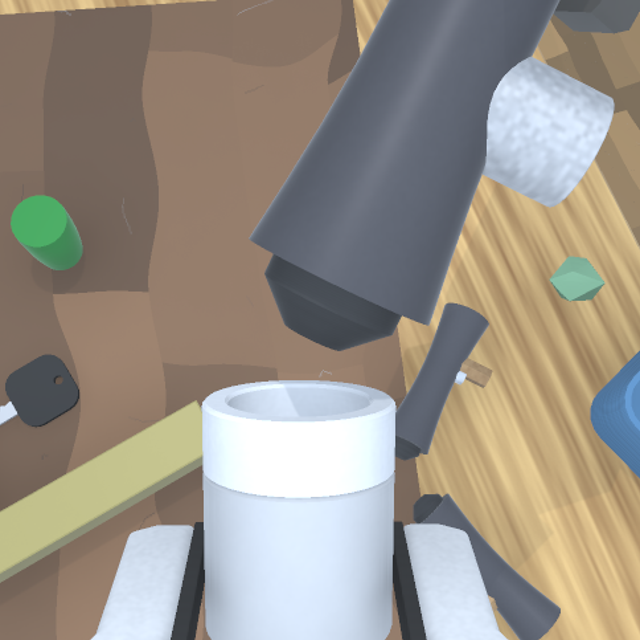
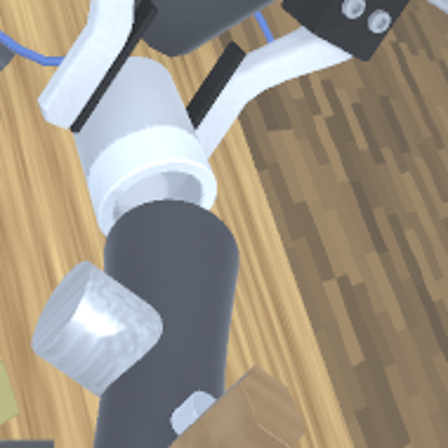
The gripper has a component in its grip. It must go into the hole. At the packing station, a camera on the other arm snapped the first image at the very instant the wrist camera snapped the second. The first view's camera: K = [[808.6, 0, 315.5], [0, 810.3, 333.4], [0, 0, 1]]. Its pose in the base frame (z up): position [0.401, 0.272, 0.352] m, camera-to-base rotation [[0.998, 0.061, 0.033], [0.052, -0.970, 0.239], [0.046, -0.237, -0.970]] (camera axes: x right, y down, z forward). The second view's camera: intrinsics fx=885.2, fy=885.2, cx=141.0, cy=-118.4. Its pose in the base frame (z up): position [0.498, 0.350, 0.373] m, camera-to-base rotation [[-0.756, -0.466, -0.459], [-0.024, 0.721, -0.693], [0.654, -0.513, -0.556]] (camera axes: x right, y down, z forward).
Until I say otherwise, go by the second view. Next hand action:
Tilt the component's rear end 15° right and 21° to the far side, pivoting on its tip. Move the component 0.8 mm left and 2.4 mm to the far side. Then guide it straight in.
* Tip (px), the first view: (312, 336)
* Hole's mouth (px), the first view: (299, 398)
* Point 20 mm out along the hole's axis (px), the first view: (299, 213)
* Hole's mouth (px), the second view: (158, 205)
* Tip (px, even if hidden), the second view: (173, 230)
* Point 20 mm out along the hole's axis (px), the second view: (197, 313)
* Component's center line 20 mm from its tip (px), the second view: (166, 325)
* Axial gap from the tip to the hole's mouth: 7.1 mm
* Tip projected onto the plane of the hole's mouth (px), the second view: (160, 195)
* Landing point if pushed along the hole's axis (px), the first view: (312, 403)

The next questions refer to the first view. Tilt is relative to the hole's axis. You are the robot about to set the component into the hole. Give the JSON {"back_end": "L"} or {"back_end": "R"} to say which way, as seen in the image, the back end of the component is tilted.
{"back_end": "R"}

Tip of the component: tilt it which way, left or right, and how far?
25° to the right
